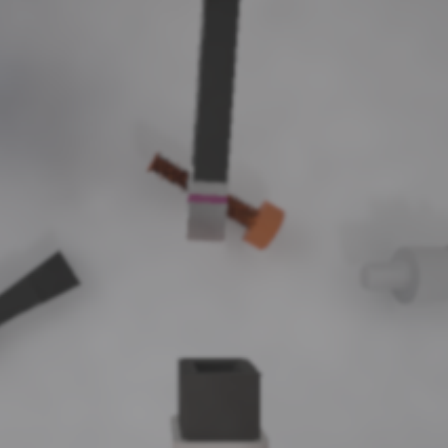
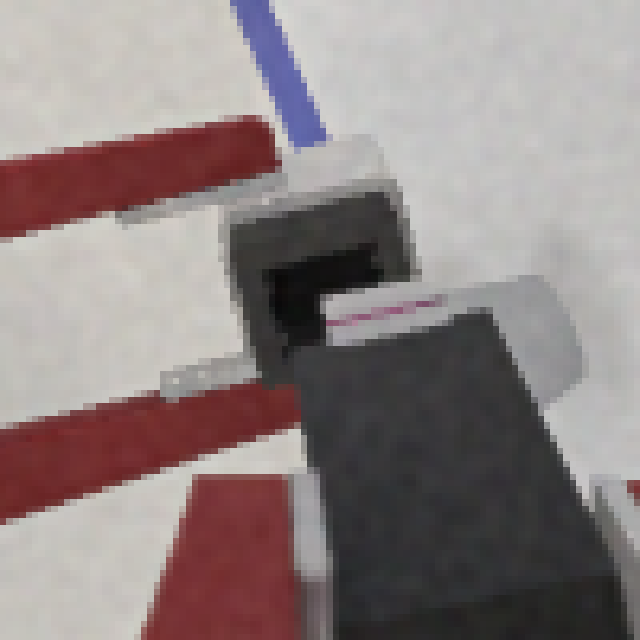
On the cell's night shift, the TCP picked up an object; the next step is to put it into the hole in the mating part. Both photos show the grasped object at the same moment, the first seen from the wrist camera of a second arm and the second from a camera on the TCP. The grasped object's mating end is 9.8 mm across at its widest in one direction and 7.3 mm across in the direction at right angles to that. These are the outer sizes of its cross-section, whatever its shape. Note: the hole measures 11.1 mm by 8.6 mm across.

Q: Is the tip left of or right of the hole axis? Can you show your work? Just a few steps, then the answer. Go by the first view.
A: Tip at x=203, y=241, hole at x=216, y=365
Gap along the axis ≈ 24.1 mm
Pushed straight in, it lands at x=203, y=361
Its miss has a component of 13.6 px left
Scale that way ≈ 5.09 px/mm
Offset = 13.6 / 5.09 = 2.7 mm
Answer: Left

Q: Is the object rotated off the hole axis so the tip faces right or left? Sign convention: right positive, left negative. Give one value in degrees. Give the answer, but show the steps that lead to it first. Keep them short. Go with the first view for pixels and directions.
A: Tip at x=203, y=241
30 mm back along its center line: x=214, y=89
If it were straight, that would be at x=204, y=88
The difference has a component of 9.6 px right
At about 5.11 px/mm, that's 9.6 / 5.11 = 1.9 mm
Its tail end leans asin(1.9 / 30) = 4° that way, so its tip points left
Answer: -4

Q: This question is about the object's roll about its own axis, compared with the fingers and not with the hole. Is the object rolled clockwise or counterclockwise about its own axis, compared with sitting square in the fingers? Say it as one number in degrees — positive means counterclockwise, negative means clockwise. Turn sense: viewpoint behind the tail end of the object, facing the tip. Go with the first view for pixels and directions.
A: 13

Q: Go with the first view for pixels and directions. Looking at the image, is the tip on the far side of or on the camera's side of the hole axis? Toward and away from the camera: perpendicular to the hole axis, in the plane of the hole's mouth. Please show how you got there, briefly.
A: The first view: tip at x=203, y=241, hole at x=216, y=365
The second view: tip at x=385, y=325, hole at x=329, y=300
Let g be the gap along the axis, d the offset away from the first view's camera, and s the offset to the right in the first view
s ≈ -2.7 mm
In the first view it looks 24.4 mm out along the axis: 0.98 g + 0.18 d = 24.4
In the second view it looks 4.3 mm across the axis (right is positive): 1.0 d - 0.06 s = 4.3
Solving: g = 24.1 mm, d = 4.1 mm
Answer: Far side

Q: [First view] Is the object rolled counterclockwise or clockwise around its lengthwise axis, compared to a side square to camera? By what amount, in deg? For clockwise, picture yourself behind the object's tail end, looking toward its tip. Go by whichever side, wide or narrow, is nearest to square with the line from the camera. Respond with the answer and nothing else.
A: Counterclockwise, 3°
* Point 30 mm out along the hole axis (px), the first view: x=217, y=210
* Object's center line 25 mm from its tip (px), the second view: x=416, y=426
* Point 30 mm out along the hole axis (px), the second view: x=345, y=380
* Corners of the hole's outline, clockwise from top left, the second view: x=264, y=271, x=373, y=245, x=393, y=329, x=285, y=355
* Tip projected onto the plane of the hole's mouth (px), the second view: x=367, y=267
